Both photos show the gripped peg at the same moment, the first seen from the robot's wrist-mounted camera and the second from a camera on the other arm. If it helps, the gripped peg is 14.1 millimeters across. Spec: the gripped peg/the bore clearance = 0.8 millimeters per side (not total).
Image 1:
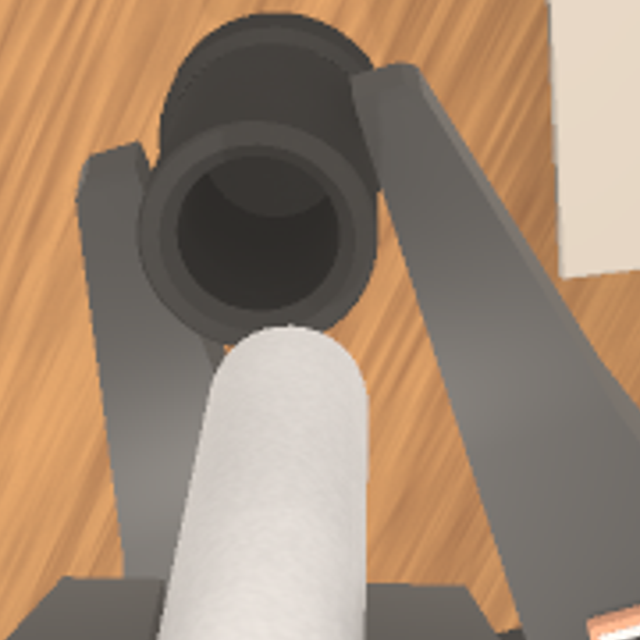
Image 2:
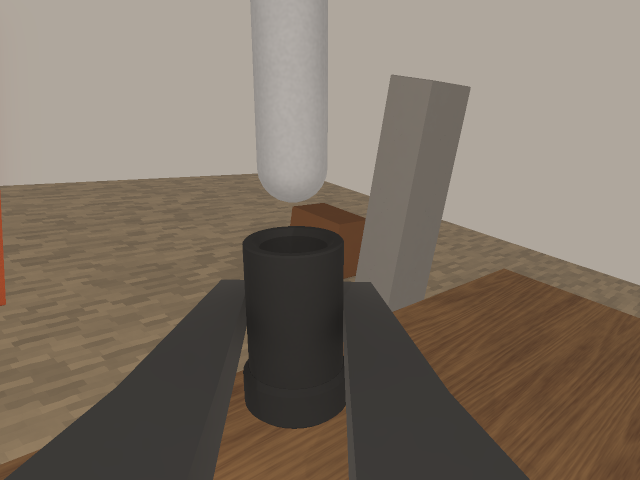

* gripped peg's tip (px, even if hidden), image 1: (291, 375)
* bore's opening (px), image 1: (257, 240)
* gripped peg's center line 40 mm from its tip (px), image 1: (268, 587)
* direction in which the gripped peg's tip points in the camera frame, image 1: [-0.01, -0.40, 0.92]
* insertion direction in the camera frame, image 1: [-0.01, -0.41, 0.91]
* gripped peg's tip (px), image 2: (293, 201)
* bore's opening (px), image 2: (293, 239)
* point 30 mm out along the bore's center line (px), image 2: (290, 104)
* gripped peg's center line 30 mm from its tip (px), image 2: (290, 44)
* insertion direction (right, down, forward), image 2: [0.00, 0.95, 0.31]
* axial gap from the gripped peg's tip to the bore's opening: 11.4 mm
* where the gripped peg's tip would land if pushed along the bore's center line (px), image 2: (294, 253)
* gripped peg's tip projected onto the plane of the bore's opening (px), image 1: (296, 329)

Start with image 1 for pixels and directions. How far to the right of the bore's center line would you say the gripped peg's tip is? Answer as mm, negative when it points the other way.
5.0

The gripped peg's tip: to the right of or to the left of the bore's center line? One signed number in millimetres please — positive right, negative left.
5.0

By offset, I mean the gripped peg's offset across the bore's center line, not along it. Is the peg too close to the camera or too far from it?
Too far

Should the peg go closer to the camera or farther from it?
Closer

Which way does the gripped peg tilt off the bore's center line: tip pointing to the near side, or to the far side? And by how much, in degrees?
far side, 0.4 degrees

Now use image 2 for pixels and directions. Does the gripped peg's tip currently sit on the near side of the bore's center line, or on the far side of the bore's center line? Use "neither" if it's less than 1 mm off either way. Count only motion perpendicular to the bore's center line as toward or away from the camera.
near side

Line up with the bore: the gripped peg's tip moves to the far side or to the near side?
far side
